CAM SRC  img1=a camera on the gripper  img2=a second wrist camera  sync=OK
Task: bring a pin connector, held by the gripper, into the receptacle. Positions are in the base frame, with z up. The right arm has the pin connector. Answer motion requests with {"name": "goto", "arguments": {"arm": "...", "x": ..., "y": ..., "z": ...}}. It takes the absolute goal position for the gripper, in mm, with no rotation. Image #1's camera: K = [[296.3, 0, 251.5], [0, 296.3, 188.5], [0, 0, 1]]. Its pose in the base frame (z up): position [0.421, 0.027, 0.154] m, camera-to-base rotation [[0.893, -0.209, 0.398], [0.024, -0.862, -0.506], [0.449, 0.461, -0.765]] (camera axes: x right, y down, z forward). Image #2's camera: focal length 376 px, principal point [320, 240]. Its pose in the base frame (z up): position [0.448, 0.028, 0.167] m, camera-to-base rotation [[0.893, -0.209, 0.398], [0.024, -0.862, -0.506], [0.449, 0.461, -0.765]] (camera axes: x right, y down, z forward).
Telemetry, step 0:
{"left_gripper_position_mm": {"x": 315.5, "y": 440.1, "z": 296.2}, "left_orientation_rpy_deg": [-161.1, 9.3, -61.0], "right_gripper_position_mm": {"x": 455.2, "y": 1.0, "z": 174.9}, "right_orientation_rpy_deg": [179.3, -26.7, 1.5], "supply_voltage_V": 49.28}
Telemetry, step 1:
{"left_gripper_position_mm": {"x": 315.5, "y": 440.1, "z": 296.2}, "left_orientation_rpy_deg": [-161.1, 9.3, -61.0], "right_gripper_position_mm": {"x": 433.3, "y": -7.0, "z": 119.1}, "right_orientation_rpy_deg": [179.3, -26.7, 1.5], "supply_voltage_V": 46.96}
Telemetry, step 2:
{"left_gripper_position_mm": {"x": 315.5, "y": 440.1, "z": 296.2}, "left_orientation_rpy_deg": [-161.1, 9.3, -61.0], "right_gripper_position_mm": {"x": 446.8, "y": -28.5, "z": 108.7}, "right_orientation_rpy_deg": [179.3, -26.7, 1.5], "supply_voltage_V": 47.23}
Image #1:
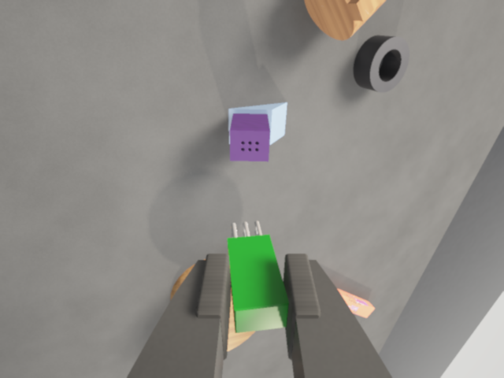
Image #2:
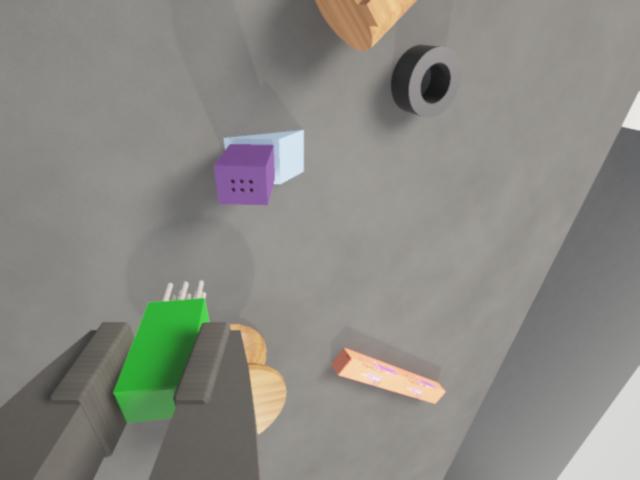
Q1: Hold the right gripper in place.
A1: {"name": "goto", "arguments": {"arm": "right", "x": 446.8, "y": -28.5, "z": 108.7}}
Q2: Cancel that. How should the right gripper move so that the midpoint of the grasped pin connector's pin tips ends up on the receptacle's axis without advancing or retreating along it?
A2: {"name": "goto", "arguments": {"arm": "right", "x": 447.7, "y": -29.4, "z": 109.1}}
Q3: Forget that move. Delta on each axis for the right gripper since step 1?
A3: {"x": 13.5, "y": -21.5, "z": -10.4}
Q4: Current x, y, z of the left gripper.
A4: {"x": 315.5, "y": 440.1, "z": 296.2}
